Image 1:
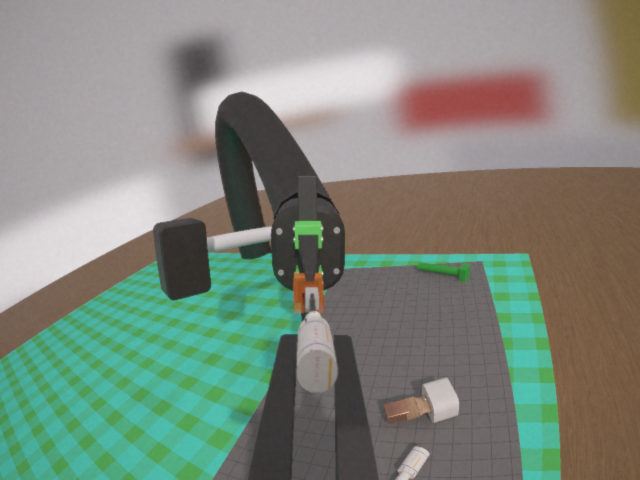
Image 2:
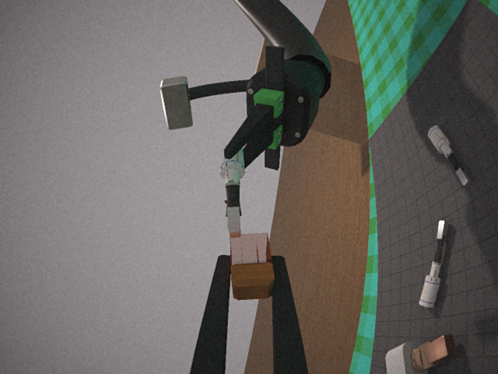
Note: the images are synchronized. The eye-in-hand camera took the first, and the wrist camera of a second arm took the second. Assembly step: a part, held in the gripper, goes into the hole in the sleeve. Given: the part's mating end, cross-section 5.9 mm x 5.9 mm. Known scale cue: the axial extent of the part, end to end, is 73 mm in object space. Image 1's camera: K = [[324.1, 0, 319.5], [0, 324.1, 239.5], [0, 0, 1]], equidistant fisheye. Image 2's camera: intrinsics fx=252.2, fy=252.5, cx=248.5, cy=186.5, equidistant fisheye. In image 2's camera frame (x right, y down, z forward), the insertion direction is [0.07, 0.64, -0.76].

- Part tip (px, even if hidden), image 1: (311, 292)
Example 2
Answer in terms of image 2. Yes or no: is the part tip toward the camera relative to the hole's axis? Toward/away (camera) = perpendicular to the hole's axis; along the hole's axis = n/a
No
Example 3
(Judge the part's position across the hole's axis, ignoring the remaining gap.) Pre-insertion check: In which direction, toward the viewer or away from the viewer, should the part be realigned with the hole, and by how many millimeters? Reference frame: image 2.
Toward the viewer, 1.3 mm
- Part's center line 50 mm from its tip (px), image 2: (232, 171)
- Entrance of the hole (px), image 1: (308, 299)
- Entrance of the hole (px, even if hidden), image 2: (248, 244)
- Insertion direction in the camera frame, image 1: [-0.05, -0.17, 0.99]
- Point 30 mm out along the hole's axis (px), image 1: (309, 322)
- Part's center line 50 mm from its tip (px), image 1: (314, 337)
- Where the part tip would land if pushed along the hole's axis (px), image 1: (311, 287)
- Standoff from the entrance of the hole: 7.4 mm
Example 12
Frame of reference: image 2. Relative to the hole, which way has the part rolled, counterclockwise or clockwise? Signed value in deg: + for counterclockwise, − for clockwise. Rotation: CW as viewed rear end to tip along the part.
-2
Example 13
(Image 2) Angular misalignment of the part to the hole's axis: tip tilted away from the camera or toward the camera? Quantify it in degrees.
0 degrees
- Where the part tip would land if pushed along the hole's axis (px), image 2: (235, 247)
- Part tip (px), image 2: (234, 234)
